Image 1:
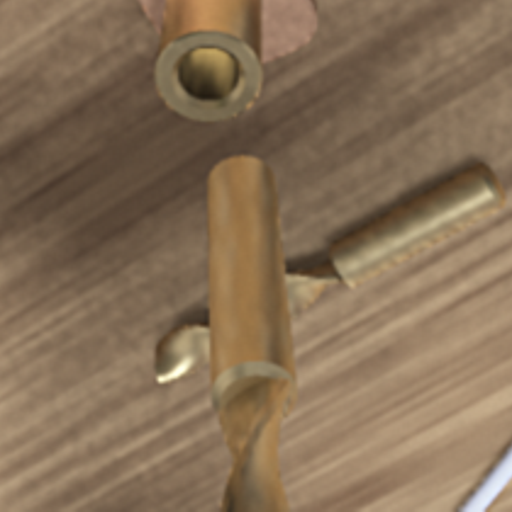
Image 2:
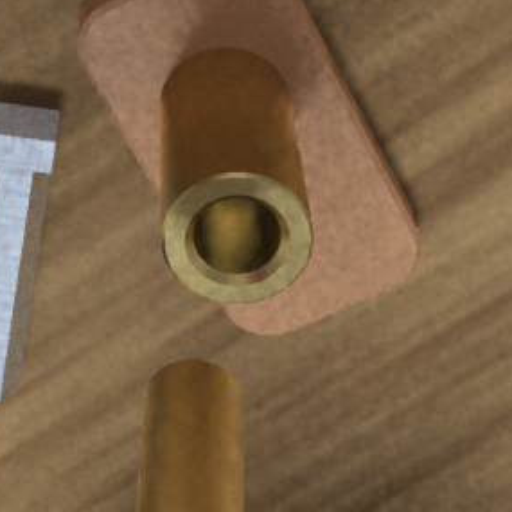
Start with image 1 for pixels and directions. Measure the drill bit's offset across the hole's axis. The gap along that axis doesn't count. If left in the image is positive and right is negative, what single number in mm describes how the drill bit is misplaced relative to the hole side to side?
-5.5 mm

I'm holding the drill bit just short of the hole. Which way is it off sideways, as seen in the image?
Right.

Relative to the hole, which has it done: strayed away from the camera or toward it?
toward

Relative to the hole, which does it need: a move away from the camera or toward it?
away

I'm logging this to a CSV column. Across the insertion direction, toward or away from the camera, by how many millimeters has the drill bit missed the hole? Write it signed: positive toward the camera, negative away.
0.7

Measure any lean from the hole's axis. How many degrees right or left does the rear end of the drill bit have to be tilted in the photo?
3.0° left.

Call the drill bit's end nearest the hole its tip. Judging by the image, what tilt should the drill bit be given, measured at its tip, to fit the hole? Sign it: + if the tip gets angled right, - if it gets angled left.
3.0°
